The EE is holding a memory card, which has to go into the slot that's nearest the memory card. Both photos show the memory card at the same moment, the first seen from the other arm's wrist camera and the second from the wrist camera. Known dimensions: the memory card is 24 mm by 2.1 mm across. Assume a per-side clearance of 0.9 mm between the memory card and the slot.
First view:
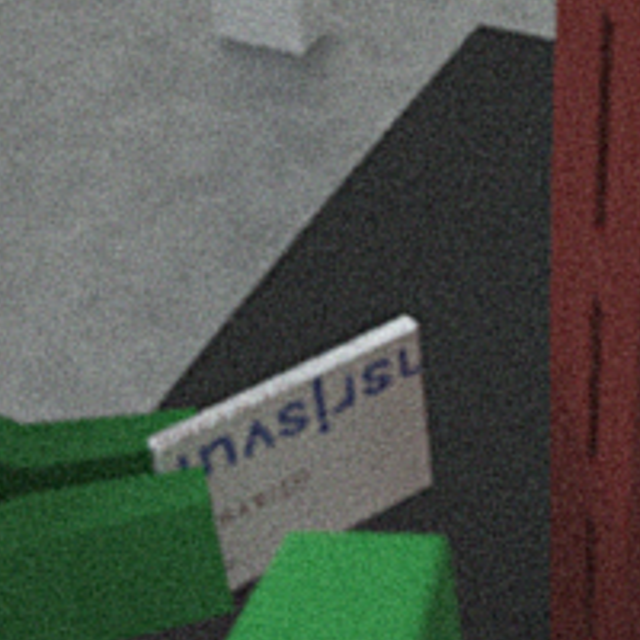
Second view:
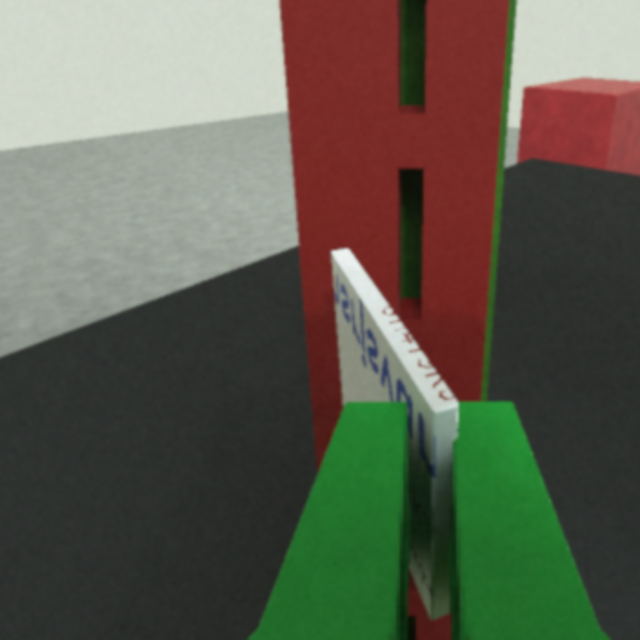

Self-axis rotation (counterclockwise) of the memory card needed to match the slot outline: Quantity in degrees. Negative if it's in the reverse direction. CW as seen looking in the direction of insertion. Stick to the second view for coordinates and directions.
-1
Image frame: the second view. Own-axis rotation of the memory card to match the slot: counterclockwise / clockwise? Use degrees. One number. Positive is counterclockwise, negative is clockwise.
-1
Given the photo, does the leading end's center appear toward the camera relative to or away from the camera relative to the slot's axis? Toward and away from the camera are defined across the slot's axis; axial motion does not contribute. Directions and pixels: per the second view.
away
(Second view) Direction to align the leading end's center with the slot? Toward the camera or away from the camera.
toward
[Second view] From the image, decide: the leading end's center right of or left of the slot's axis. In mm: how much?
7 mm left
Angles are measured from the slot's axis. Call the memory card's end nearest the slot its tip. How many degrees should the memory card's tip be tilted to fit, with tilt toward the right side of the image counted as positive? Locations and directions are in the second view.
22°
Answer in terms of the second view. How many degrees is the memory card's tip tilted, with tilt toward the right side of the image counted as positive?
-22°
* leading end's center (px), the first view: (420, 402)
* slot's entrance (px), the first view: (594, 389)
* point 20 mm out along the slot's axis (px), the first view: (416, 421)
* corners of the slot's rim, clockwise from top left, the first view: (592, 287), (602, 309), (597, 482), (587, 459)
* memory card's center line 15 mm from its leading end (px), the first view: (308, 459)
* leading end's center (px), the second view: (345, 333)
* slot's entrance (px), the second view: (410, 248)
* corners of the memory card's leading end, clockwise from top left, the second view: (330, 250), (347, 248), (357, 405), (343, 408)
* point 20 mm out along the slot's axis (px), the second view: (405, 308)
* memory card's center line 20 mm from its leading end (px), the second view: (395, 431)
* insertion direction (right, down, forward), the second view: [0.00, -0.40, 0.91]
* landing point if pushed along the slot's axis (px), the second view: (360, 275)
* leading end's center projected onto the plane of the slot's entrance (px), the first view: (573, 375)
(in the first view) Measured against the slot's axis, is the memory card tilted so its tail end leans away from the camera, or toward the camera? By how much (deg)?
16 deg toward
